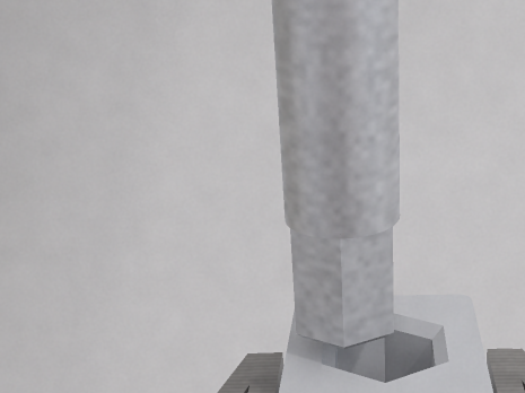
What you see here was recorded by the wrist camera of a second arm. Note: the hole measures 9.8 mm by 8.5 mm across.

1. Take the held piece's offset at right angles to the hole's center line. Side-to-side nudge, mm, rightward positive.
3.2 mm
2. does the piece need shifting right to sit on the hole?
yes
